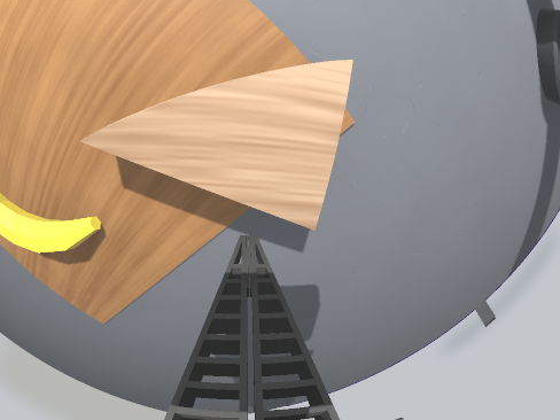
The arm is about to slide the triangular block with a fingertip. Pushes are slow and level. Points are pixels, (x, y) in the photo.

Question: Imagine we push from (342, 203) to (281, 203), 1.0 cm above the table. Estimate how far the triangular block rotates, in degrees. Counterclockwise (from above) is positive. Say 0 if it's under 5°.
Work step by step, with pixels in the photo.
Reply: In the photo, it goes mostly left.
The center of mass is at (244, 134).
The push's line passes below the center of mass.
Pushing left, below the center of mass, turns it clockwise.
Answer: -19
